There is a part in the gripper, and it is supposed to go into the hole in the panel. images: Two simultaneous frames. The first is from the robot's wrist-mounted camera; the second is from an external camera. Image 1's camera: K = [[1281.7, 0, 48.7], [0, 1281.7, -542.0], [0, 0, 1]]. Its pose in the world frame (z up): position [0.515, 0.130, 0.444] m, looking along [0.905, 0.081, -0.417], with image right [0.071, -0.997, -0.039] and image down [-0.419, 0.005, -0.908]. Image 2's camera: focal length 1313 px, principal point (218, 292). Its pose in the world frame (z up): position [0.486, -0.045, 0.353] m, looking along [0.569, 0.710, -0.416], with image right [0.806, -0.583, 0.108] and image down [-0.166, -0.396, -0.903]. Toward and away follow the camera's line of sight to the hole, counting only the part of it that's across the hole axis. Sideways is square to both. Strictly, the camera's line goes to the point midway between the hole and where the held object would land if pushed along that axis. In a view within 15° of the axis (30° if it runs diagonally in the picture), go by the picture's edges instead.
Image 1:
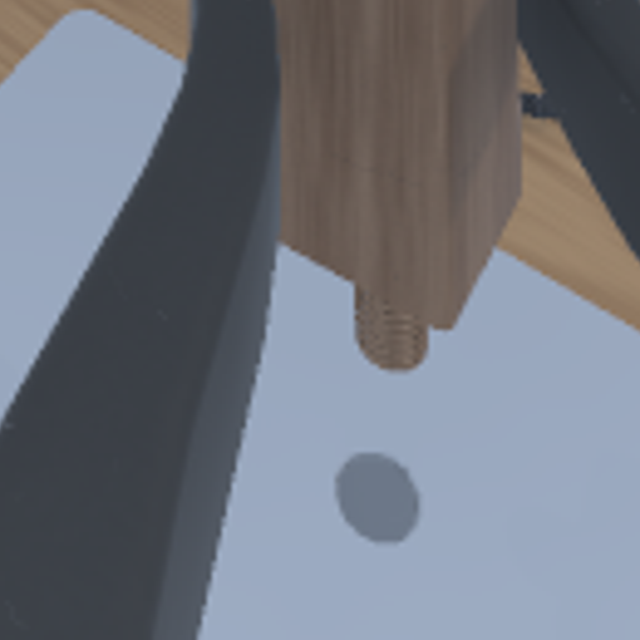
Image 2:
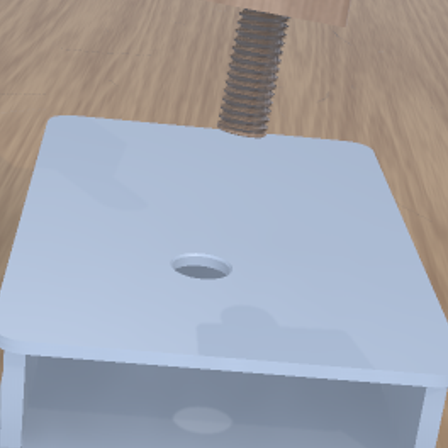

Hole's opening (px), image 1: (377, 494)
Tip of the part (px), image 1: (391, 341)
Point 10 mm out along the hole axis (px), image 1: (383, 443)
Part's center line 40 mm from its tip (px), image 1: (390, 46)
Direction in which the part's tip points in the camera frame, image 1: [0.08, 0.96, 0.28]
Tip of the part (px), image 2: (241, 131)
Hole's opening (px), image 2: (201, 265)
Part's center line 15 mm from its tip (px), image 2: (260, 33)
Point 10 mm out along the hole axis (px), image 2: (208, 206)
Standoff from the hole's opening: 22 mm
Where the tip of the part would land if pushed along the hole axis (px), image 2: (225, 263)
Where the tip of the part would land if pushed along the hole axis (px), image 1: (378, 455)
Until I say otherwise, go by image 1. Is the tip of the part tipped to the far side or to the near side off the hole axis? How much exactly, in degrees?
Near side, 7°
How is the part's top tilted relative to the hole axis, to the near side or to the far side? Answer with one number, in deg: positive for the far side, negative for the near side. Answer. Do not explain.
7
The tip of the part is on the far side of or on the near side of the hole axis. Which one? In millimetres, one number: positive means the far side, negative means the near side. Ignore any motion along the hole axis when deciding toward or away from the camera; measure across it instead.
4
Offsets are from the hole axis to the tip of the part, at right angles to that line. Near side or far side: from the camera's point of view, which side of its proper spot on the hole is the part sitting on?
Far side
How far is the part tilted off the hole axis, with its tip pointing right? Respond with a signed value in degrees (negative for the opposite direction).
5
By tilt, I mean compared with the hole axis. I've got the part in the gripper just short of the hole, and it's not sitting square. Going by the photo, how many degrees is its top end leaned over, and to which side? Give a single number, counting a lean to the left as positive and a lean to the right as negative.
5°
